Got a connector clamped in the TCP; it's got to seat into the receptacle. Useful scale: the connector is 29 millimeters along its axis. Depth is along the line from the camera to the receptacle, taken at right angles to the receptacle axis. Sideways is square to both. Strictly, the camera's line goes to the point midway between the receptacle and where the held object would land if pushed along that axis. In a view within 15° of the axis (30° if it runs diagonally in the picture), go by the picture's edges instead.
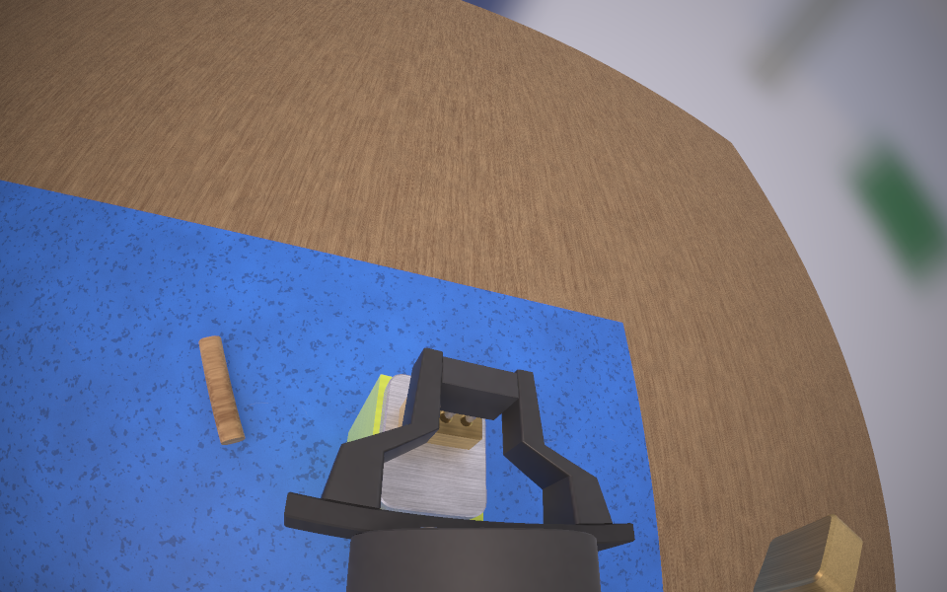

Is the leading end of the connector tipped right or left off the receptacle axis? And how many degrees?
0 degrees
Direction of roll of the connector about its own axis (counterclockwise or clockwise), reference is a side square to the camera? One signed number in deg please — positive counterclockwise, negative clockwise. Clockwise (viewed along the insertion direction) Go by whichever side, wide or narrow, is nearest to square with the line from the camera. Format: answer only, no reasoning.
35
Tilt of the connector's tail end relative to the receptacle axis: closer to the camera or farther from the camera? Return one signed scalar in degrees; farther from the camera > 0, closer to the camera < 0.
0
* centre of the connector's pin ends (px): (448, 414)
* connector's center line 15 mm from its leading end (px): (464, 396)
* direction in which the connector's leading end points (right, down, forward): [-0.39, 0.61, 0.69]
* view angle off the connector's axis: 32 degrees
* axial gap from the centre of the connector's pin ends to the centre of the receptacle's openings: 2 mm
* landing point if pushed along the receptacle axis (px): (446, 417)
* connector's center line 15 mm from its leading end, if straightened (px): (464, 396)
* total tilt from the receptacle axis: 0 degrees
